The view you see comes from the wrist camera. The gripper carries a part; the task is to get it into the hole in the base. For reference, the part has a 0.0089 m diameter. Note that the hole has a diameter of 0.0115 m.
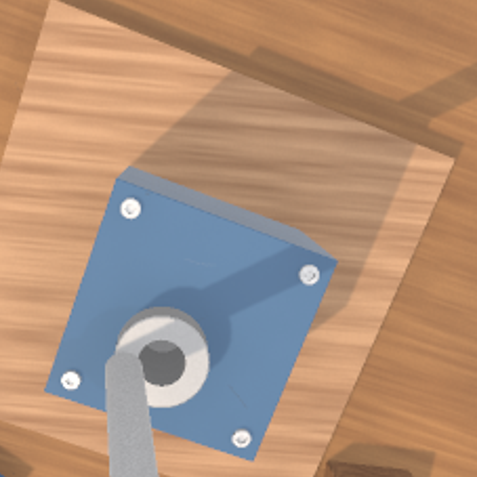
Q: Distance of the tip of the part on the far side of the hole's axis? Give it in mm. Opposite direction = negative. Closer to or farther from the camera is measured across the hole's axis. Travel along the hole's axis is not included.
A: +2.0

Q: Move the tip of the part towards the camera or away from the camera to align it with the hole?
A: towards

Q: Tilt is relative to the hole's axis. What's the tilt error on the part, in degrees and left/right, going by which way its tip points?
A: 7° left

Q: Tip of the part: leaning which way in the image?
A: Left

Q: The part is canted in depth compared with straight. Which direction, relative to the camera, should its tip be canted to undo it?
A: Away from the camera

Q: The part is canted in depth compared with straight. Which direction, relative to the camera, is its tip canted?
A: Toward the camera
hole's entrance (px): [161, 363]
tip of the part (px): [123, 369]
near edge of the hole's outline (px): [164, 340]
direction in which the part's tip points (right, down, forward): [-0.12, -0.43, 0.90]
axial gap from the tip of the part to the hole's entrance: 1.9 mm
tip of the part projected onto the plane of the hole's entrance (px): [124, 367]
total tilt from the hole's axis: 11°
